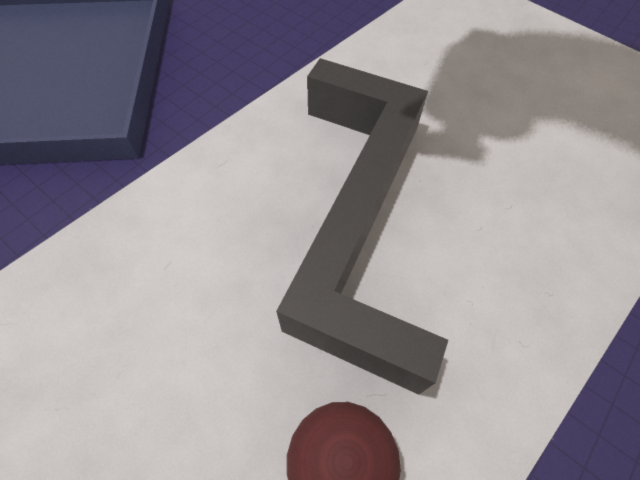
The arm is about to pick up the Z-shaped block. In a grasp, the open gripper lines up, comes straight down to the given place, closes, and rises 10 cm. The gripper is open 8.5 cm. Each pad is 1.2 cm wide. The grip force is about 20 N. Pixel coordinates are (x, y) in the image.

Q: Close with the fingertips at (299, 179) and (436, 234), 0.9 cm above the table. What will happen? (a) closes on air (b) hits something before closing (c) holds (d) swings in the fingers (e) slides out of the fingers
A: c
